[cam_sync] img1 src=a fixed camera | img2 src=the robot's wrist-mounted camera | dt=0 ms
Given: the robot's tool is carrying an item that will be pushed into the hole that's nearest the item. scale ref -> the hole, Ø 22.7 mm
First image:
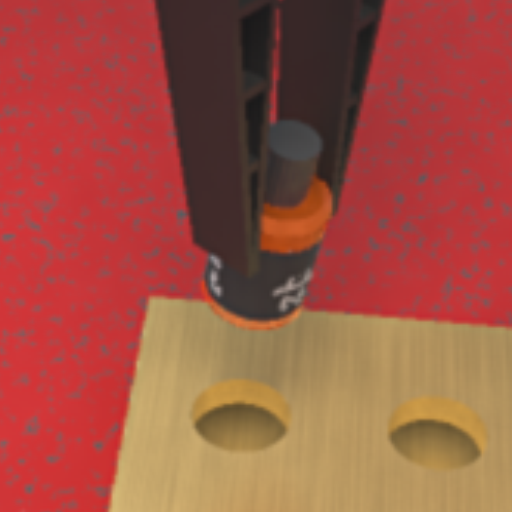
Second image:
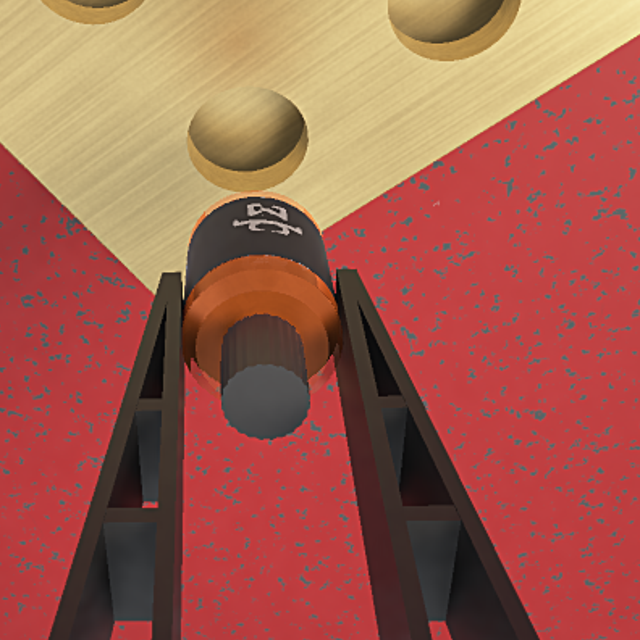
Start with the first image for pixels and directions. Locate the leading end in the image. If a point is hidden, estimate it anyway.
(251, 297)
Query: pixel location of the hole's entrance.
(241, 415)
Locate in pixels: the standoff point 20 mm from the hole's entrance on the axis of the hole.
(244, 351)
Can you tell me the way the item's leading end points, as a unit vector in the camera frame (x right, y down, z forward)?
[-0.18, 0.55, 0.81]
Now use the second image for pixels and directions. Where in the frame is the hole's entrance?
(247, 141)
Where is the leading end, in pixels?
(255, 247)
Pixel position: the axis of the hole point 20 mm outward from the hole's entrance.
(252, 197)
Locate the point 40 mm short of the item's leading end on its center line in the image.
(264, 389)
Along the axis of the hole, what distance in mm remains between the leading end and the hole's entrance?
36.0 mm
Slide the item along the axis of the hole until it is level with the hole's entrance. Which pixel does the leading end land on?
(246, 137)
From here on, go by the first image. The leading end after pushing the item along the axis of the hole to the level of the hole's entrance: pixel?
(244, 416)
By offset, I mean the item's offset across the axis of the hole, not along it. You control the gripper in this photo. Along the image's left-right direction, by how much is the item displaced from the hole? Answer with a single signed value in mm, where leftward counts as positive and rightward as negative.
-0.7 mm
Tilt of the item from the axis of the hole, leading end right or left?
left
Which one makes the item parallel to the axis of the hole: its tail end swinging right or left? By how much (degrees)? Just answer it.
left, 8 degrees
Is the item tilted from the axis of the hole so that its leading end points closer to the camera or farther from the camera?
farther
